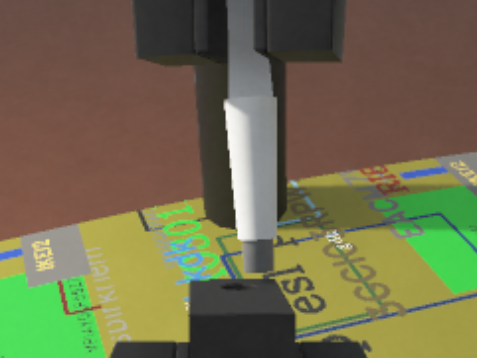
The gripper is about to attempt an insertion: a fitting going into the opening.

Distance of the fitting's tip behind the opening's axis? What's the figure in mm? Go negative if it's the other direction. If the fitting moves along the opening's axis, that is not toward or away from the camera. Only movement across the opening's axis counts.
+4.8
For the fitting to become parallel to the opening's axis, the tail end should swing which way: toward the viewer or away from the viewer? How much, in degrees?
3° toward
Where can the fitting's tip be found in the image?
(259, 271)
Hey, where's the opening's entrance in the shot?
(238, 286)
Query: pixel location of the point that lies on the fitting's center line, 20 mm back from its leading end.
(253, 150)
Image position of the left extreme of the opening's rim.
(221, 286)
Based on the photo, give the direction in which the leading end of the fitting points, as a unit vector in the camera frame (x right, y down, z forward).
[0.05, 0.97, 0.25]
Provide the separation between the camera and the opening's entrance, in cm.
12.2 cm
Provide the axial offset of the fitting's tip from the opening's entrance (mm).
1.7
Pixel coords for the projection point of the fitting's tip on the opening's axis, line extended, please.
(238, 276)
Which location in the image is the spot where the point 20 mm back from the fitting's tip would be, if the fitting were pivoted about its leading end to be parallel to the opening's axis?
(259, 150)
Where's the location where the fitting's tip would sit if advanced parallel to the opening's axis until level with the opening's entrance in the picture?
(259, 281)
